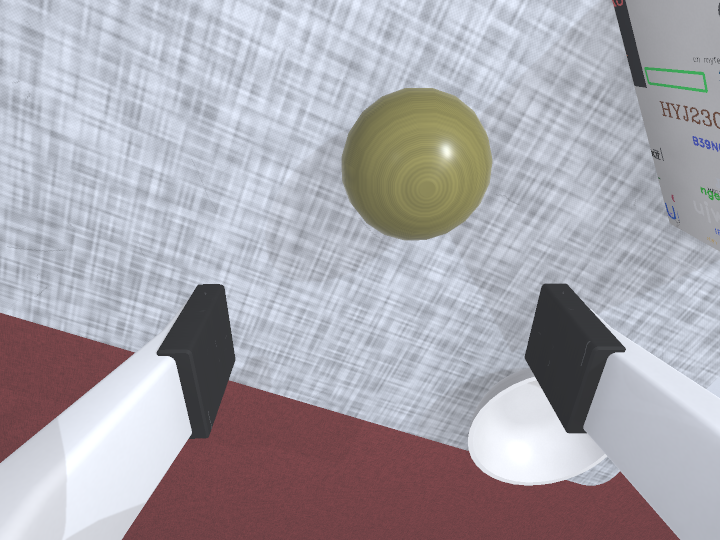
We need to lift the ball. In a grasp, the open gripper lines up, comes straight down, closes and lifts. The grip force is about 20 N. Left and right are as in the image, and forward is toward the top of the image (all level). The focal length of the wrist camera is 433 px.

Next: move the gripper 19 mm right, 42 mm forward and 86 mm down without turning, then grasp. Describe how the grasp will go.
It's held firmly, and lifts cleanly.
